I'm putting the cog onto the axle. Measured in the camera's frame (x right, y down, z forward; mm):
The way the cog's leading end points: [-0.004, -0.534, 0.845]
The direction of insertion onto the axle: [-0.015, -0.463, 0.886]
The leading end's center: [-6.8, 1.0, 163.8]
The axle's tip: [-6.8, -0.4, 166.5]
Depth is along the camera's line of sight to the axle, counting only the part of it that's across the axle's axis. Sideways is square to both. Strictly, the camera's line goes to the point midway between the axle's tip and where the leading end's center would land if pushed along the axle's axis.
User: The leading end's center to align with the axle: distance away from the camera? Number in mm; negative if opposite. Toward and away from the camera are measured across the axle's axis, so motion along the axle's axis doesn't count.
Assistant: 0
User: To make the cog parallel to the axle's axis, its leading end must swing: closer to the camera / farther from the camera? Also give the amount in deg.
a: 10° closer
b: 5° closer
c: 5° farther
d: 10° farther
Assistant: c
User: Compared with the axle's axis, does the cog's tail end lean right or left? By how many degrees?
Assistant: 0°
